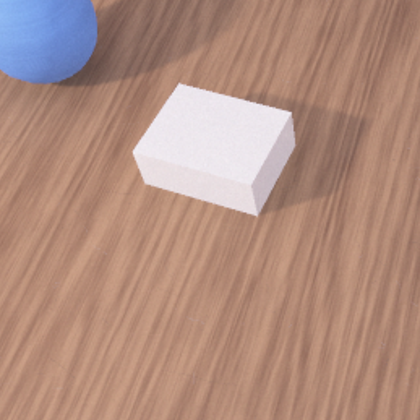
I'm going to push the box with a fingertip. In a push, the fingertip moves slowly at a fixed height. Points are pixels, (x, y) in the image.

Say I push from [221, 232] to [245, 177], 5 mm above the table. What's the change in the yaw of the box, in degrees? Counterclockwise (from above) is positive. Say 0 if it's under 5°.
25
